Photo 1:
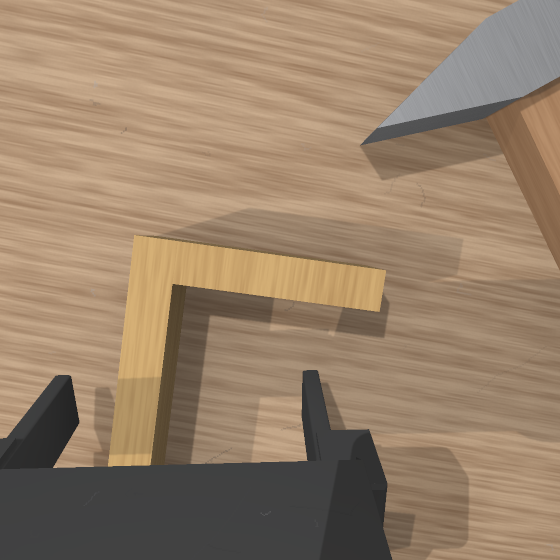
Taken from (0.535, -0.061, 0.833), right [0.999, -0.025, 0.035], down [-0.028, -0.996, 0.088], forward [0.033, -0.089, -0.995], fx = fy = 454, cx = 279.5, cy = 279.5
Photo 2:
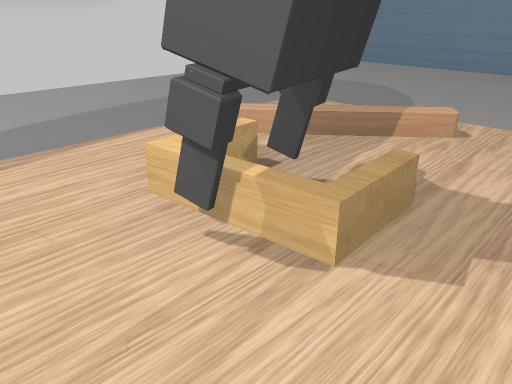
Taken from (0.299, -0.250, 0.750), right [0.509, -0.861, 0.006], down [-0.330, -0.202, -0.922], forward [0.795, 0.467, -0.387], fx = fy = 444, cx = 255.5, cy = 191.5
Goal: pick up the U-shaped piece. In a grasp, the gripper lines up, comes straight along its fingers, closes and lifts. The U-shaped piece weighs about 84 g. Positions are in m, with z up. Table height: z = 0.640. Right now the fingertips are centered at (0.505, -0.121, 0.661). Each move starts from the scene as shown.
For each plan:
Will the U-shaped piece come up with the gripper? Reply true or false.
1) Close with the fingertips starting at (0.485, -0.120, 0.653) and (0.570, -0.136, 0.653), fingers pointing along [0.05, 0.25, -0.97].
false
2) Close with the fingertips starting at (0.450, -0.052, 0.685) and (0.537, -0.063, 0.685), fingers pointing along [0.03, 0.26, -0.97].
false
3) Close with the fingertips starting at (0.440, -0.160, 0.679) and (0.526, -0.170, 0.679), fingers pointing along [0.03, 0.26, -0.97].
false
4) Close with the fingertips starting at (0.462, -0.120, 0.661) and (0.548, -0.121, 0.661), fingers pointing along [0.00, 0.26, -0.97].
true
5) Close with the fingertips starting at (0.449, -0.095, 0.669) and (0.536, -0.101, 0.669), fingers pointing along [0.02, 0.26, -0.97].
true
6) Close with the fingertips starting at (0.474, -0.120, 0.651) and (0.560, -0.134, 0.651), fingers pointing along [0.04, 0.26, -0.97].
true
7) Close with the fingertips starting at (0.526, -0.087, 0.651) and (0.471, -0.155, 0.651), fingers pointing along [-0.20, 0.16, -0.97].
false
